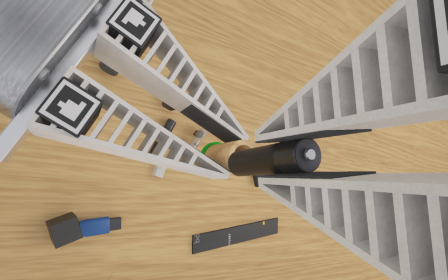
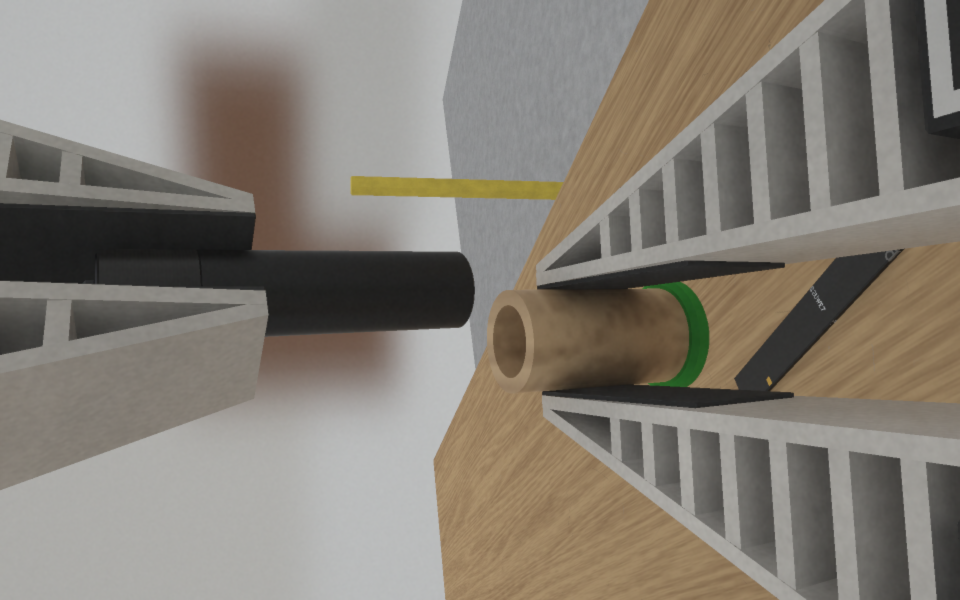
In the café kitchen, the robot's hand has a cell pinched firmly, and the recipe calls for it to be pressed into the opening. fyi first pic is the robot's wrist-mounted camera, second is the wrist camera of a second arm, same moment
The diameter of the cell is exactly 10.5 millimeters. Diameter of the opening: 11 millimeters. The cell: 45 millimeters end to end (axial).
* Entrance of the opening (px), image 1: [244, 156]
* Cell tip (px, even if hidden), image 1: [238, 163]
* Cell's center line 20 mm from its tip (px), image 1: [264, 160]
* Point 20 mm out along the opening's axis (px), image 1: [269, 154]
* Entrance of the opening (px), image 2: [508, 341]
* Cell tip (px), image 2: [459, 289]
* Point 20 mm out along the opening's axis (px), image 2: [380, 347]
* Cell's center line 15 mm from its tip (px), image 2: [353, 291]
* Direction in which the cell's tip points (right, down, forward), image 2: [0.89, -0.02, 0.45]
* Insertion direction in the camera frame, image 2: [0.91, -0.01, 0.42]
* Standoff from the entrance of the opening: 10.1 mm
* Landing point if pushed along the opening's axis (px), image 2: [524, 289]
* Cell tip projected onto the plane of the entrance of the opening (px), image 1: [227, 164]
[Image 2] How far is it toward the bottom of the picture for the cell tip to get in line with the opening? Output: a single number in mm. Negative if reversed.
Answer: 7.6
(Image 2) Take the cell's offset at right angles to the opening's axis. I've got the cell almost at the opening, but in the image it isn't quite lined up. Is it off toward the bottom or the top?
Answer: top
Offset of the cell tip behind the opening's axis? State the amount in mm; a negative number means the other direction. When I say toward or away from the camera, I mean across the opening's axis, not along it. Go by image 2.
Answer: -5.3
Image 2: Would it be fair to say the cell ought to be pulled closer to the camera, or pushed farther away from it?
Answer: pushed
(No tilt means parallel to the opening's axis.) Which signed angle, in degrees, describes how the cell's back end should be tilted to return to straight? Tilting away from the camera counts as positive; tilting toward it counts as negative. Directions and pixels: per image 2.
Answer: +2.3°
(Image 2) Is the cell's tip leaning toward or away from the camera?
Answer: It's leaning away from the camera.
